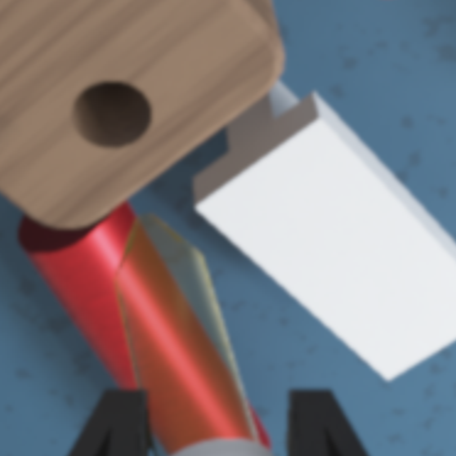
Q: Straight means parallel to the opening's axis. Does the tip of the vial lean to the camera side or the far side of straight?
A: It leans to the camera side, by 2°.
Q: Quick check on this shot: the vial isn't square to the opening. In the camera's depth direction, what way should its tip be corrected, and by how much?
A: Away from the camera, 2°
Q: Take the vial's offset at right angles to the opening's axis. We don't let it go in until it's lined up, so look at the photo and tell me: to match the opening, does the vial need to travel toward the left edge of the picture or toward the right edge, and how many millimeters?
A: Toward the left edge, 5.3 mm
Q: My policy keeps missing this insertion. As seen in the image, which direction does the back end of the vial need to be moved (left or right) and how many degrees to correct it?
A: Left, 8 degrees
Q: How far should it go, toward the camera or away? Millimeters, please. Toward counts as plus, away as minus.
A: +1.2 mm
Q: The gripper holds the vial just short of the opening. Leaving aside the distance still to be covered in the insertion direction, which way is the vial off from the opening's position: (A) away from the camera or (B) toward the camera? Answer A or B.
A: A
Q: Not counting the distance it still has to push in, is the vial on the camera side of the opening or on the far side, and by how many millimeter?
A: On the far side, 1.2 mm.
